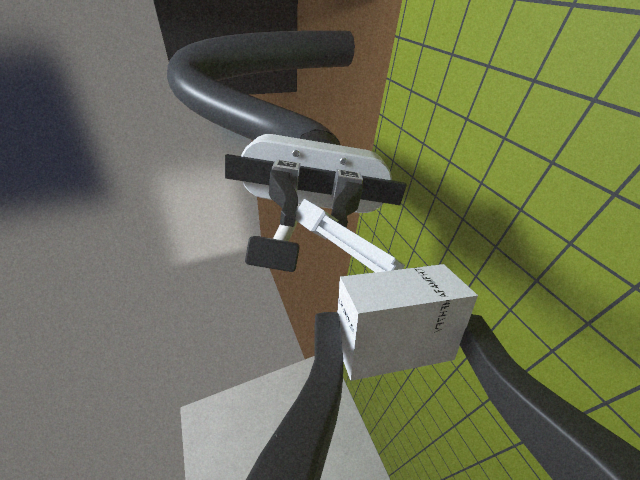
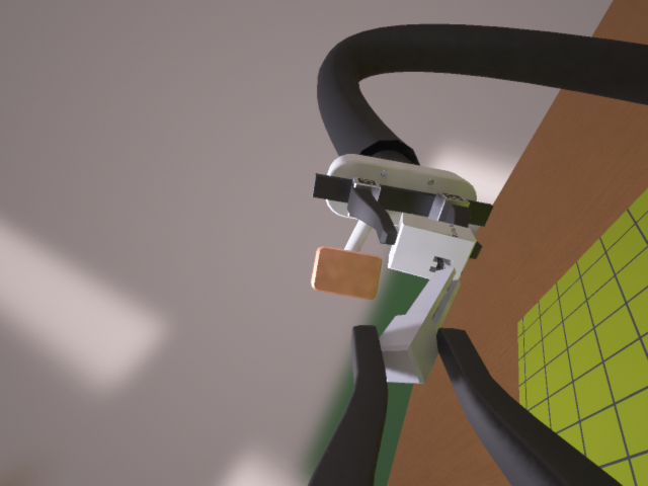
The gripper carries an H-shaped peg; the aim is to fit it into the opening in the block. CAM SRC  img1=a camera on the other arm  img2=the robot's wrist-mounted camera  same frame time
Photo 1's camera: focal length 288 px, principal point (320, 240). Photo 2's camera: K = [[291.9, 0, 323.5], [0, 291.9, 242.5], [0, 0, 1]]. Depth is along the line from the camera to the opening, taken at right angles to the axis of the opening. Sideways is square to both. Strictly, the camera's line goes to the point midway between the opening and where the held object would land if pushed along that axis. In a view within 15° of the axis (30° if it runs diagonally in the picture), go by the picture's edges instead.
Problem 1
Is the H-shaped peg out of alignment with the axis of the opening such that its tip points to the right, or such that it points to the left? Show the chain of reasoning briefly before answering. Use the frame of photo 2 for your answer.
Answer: Tip at (448, 277)
50 mm back along its center line: (414, 335)
If it were straight, that would be at (470, 360)
The difference has a component of 48.2 px to the left
At about 3.38 px/mm, that's 48.2 / 3.38 = 14.3 mm
Its tail end leans asin(14.3 / 50) = 17° that way, so its tip points to the right
=> right
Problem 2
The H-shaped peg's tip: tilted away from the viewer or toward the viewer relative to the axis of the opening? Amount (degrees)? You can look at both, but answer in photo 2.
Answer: away, 11 degrees
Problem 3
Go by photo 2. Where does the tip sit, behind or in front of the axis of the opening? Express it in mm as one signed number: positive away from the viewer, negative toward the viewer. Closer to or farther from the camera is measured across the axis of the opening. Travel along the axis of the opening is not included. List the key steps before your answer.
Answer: Photo 2: tip at (448, 277), opening at (440, 266)
Photo 1: tip at (394, 271), opening at (407, 289)
Let g be the gap along the axis, d the offset away from photo 2's camera, and s the offset to the right in photo 2
s ≈ 2.1 mm
In photo 2 it looks 5.5 mm out along the axis: 0.48 g + 0.88 d - 0.01 s = 5.5
In photo 1 it looks 7.8 mm out along the axis: 0.75 g + 0.24 d - 0.62 s = 7.8
Solving: g = 12.3 mm, d = -0.4 mm
=> -0.4
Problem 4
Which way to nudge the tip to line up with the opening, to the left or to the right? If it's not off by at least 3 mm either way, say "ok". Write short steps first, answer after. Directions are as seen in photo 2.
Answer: Tip at (448, 277), opening at (440, 266)
Gap along the axis ≈ 12.3 mm
Pushed straight in, it lands at (445, 264)
Its miss has a component of 4.5 px to the right
Scale that way ≈ 2.17 px/mm
Offset = 4.5 / 2.17 = 2.1 mm
=> ok
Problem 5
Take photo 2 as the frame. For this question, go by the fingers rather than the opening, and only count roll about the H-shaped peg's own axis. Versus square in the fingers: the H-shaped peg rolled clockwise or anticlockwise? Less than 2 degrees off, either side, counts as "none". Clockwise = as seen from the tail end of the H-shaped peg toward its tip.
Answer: anticlockwise
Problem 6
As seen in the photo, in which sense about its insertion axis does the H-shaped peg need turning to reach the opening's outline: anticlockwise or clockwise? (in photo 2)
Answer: clockwise
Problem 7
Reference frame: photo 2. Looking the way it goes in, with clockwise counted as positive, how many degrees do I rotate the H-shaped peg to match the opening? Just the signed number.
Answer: +38
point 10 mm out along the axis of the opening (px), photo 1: (394, 272)
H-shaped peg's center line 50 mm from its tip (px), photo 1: (321, 223)
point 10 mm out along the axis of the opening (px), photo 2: (443, 276)
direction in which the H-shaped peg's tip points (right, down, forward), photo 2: [0.55, -0.28, 0.79]
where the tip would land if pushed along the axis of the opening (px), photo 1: (411, 292)
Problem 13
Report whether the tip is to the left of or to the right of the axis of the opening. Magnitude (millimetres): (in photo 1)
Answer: right, 0.4 mm
